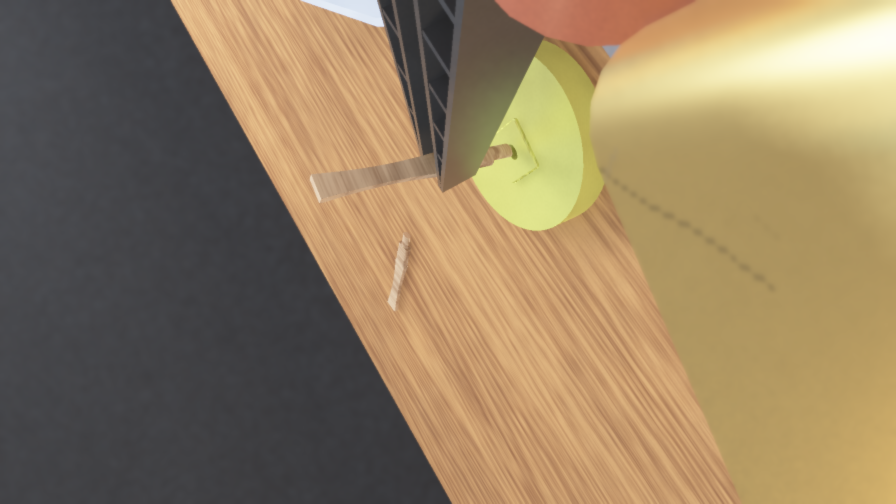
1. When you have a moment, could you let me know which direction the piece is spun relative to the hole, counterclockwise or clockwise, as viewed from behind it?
Counterclockwise
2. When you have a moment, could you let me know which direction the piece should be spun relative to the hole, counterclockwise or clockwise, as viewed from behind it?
Clockwise
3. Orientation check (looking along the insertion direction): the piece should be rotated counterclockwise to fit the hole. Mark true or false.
False
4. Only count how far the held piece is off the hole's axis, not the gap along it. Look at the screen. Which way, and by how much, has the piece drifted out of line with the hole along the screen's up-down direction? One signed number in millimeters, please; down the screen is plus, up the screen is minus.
-1 mm
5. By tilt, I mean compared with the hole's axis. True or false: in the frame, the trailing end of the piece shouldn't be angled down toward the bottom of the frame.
False
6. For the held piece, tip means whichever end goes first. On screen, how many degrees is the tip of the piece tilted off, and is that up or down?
7°, down
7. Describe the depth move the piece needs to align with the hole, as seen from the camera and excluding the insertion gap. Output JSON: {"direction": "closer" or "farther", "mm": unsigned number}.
{"direction": "farther", "mm": 2}
